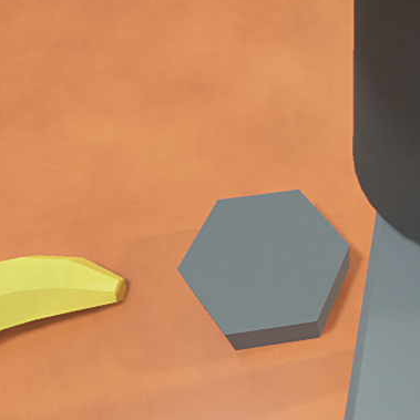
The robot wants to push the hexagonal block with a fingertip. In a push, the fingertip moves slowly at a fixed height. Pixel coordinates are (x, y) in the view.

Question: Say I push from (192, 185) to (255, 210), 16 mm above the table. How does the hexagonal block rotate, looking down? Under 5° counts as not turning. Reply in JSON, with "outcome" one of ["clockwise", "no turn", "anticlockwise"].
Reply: {"outcome": "clockwise"}
